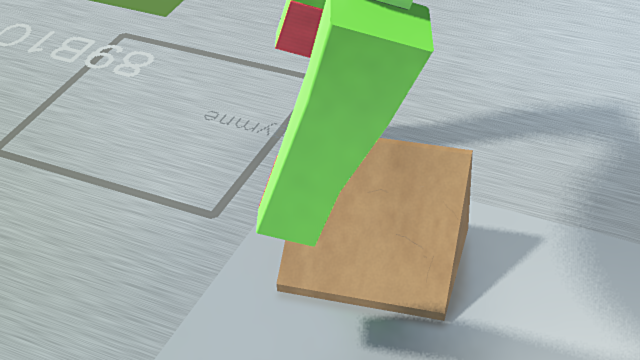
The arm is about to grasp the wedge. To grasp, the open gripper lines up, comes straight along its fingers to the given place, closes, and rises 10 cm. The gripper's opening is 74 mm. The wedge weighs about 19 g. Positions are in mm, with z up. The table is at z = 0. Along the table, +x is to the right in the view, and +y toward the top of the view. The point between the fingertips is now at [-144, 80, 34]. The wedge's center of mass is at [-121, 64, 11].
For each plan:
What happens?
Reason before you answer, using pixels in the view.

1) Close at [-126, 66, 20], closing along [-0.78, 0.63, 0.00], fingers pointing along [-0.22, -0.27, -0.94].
Open fingertips: [263, 147] and [471, 247]
Their height above the table: 20 mm
Way in: clear.
The fingers overlap it by 14 mm from their tips.
Width at the pads: 51 mm
Once gripped, the pads press on it about 10° from head-on.
Weight: about 19 g
Center of mass: [378, 220]
The pads can hold that.
Answer: It's held firmly, and lifts cleanly.
